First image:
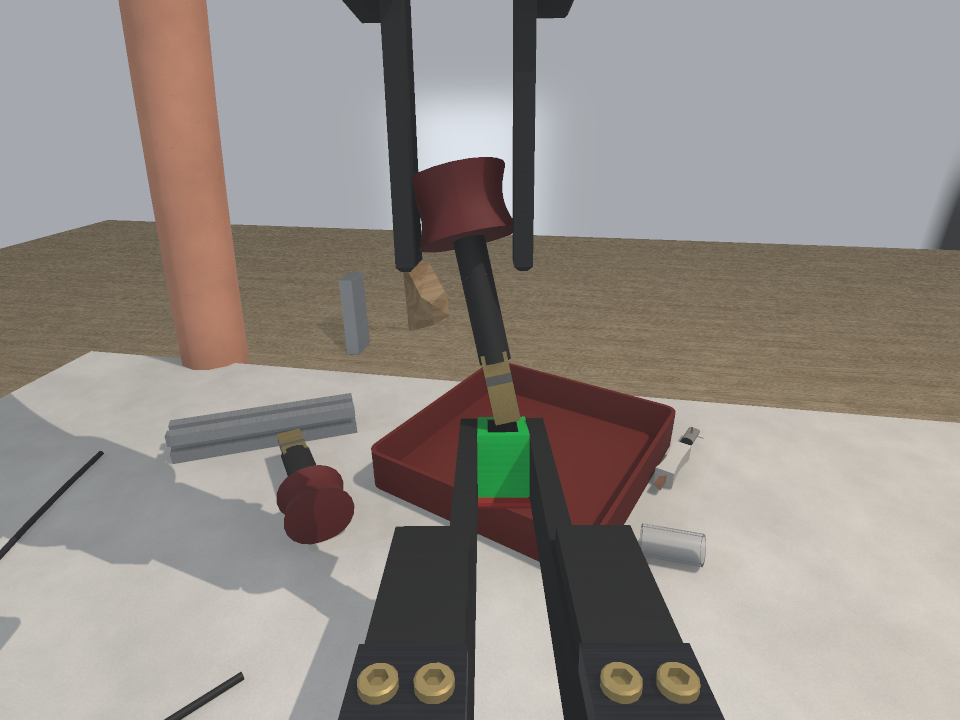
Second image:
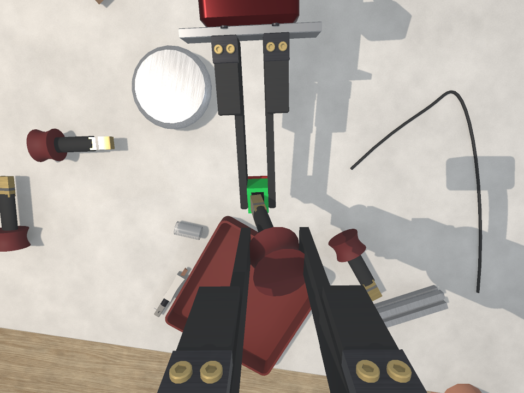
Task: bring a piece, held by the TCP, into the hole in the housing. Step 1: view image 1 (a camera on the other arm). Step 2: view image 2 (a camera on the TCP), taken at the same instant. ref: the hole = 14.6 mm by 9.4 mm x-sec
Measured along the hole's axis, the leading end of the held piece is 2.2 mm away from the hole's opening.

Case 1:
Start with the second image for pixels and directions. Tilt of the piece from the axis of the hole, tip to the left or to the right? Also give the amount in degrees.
left, 12 degrees
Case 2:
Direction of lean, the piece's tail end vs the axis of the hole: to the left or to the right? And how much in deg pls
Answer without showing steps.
right, 12 degrees
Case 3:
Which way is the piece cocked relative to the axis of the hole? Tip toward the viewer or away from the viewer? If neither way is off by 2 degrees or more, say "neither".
toward
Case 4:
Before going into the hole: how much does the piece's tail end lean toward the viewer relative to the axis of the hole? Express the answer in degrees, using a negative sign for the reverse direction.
-4
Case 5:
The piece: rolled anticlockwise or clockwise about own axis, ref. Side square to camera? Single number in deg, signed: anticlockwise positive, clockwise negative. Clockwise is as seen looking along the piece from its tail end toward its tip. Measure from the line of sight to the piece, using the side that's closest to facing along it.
-16
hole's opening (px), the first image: (502, 425)
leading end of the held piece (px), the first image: (507, 419)
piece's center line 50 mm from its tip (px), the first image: (475, 270)
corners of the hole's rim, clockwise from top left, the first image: (487, 419), (515, 419), (517, 431), (488, 432)
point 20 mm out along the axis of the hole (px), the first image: (502, 366)
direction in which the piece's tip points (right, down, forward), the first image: [0.21, 0.97, 0.07]
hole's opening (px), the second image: (257, 200)
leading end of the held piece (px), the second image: (255, 202)
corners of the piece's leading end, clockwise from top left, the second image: (250, 195), (260, 194), (260, 208), (250, 209)
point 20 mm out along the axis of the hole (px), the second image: (257, 212)
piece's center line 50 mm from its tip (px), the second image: (269, 240)
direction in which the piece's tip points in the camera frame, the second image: [-0.20, -0.48, 0.85]
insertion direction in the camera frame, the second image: [0.01, -0.42, 0.91]
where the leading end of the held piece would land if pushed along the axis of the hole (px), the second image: (255, 200)
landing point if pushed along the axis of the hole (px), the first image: (507, 425)
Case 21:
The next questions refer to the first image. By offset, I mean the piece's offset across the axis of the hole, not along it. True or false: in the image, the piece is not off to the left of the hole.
True
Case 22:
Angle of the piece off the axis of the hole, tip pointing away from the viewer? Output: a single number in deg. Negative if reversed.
-5
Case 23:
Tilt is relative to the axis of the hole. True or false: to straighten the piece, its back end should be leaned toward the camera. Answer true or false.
true
